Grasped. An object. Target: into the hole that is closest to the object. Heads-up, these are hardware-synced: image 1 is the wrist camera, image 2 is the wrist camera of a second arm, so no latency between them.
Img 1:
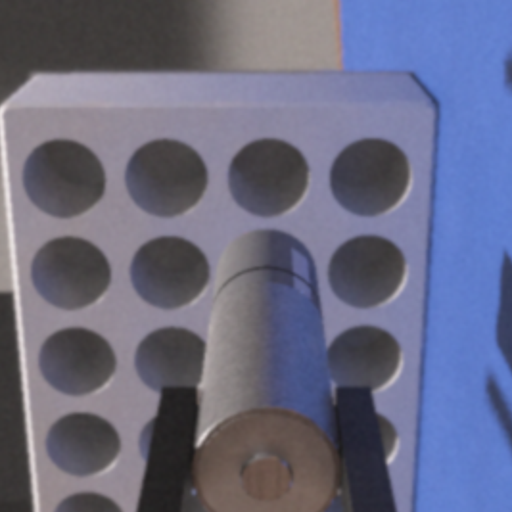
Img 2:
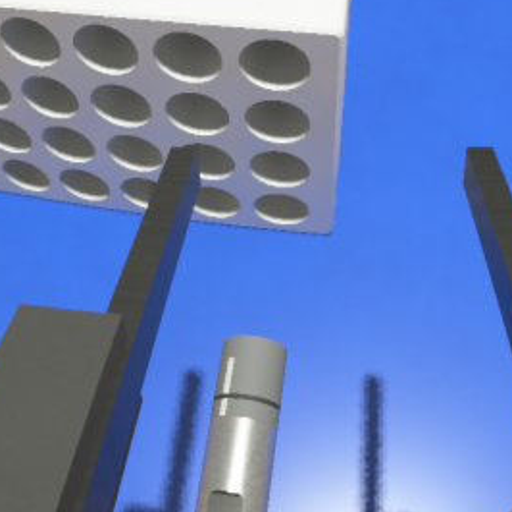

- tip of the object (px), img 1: x=266, y=275
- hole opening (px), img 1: x=268, y=178
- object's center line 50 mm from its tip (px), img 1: x=266, y=399
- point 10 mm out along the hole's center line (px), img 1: x=269, y=189
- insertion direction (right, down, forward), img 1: [-0.01, -0.32, 0.95]
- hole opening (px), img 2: x=279, y=169
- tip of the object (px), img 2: x=255, y=346
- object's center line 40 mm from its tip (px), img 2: x=238, y=462
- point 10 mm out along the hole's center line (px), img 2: x=275, y=191
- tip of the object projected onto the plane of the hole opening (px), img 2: x=282, y=167
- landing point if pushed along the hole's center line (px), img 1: x=262, y=173
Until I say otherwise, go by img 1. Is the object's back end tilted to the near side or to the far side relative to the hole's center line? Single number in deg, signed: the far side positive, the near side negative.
0
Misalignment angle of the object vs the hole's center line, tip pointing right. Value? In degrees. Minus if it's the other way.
1
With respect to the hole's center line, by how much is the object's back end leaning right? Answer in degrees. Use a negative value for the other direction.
-1
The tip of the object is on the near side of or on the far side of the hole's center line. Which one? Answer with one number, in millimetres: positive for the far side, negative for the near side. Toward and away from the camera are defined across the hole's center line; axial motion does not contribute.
-1
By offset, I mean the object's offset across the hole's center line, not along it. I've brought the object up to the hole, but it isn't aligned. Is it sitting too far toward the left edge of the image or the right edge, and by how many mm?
The left edge, 2 mm
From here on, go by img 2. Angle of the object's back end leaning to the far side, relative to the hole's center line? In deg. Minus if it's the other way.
-1
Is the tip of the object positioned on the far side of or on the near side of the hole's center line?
near side
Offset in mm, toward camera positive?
2 mm
